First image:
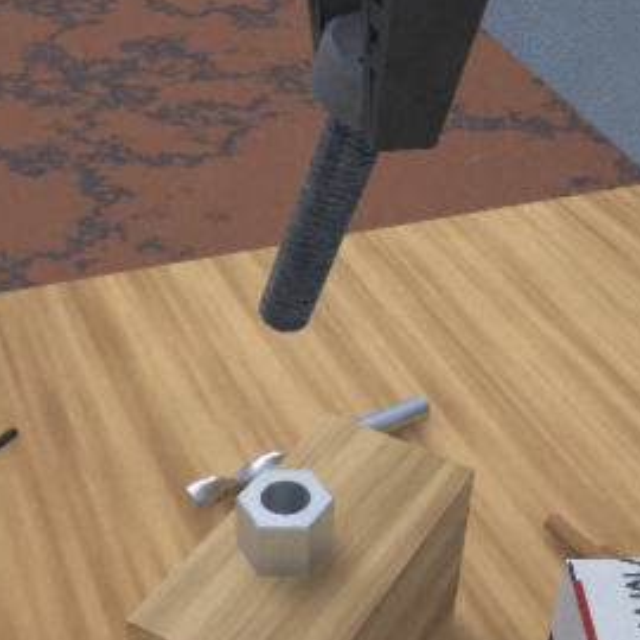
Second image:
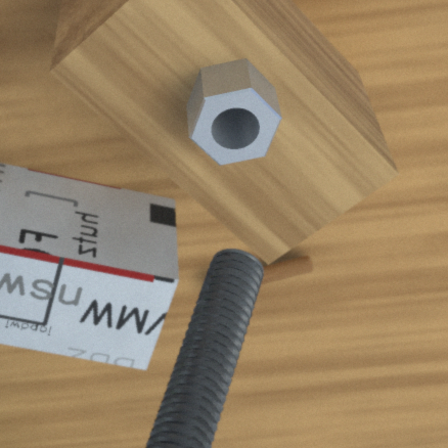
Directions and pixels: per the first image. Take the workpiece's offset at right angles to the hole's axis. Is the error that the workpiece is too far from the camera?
No
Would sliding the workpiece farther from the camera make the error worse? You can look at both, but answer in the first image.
No
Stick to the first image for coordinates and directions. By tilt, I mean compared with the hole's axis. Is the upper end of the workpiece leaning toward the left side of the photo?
No
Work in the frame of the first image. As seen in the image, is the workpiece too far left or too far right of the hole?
Too far left
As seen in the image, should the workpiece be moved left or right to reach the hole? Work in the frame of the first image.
Right
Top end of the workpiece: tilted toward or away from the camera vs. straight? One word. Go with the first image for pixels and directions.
toward
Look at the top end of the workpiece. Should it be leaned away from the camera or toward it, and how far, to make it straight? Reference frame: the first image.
Away from the camera, 15.3 degrees
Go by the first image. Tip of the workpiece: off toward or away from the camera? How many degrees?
Away, 15.3°
